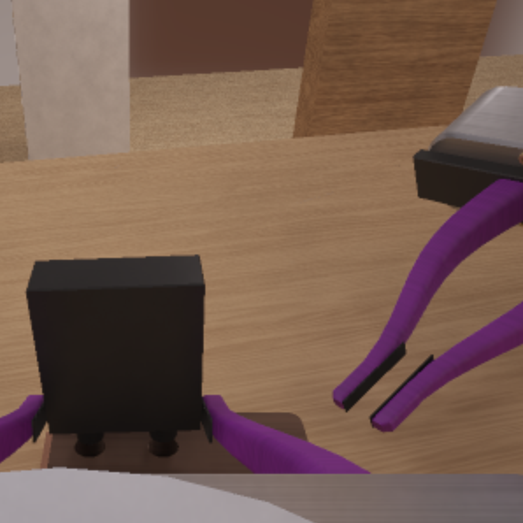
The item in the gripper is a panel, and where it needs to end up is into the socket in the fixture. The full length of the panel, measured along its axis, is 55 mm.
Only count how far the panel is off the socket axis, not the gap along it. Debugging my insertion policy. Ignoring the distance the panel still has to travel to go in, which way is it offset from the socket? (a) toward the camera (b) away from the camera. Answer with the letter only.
b
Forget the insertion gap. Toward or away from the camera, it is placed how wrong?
Too far away from the camera
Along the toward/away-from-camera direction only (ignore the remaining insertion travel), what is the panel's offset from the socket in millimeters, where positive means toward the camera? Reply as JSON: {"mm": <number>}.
{"mm": -3}
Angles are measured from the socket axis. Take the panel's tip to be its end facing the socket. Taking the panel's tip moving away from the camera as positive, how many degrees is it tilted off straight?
-2°
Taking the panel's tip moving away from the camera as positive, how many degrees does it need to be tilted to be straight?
2°
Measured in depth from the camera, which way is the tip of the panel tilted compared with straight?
Toward the camera
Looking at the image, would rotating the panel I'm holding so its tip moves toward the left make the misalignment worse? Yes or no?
No
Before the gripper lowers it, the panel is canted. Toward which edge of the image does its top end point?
Left
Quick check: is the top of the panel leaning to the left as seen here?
Yes.
